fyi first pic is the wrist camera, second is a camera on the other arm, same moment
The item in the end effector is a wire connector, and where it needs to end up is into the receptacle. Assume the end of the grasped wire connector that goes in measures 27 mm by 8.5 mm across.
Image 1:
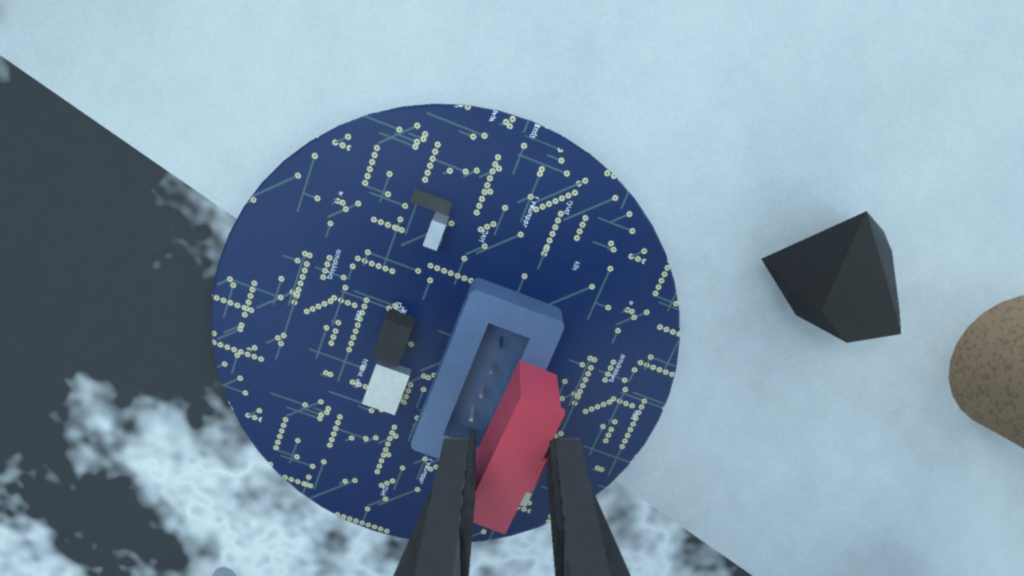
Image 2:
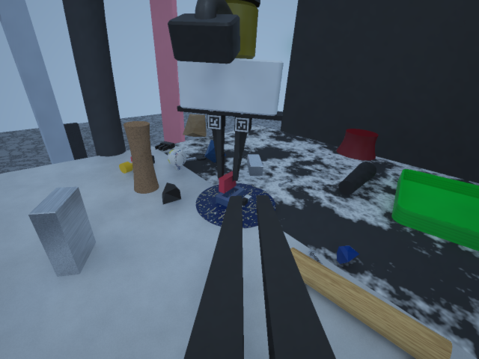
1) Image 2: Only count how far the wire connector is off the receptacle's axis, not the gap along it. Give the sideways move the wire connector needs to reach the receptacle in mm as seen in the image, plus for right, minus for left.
+4 mm
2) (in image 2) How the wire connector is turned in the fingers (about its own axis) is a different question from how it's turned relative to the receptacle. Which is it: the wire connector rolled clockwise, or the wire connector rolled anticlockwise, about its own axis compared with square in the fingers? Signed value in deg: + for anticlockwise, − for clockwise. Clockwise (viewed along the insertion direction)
-23
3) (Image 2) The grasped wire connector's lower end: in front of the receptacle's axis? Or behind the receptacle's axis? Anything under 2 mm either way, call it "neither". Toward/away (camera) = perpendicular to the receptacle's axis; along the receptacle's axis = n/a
Behind
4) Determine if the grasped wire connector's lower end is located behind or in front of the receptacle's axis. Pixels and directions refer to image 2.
Behind
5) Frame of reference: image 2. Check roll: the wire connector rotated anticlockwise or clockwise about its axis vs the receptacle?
Clockwise
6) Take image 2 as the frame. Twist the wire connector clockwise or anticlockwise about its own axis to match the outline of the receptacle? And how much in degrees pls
Anticlockwise, 2°
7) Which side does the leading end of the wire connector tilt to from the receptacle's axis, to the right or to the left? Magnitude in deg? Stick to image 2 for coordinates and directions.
0°
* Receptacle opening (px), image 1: (485, 387)
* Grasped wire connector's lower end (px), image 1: (512, 420)
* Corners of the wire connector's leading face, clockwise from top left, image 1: (519, 359), (556, 374), (506, 477), (470, 464)
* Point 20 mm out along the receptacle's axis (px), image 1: (482, 432)
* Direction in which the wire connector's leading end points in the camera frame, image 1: [0.00, -0.30, 0.95]
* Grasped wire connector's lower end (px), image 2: (227, 188)
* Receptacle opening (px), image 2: (230, 192)
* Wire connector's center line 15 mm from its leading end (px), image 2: (227, 178)
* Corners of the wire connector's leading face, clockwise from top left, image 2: (218, 191), (231, 184), (235, 185), (224, 193)
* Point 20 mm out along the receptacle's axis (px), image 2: (231, 178)
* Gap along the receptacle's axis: 0 mm
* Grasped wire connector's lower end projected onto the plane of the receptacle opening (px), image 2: (227, 189)
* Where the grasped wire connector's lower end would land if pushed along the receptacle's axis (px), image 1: (512, 419)
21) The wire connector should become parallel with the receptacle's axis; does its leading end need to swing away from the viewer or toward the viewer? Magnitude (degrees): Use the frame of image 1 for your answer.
0°
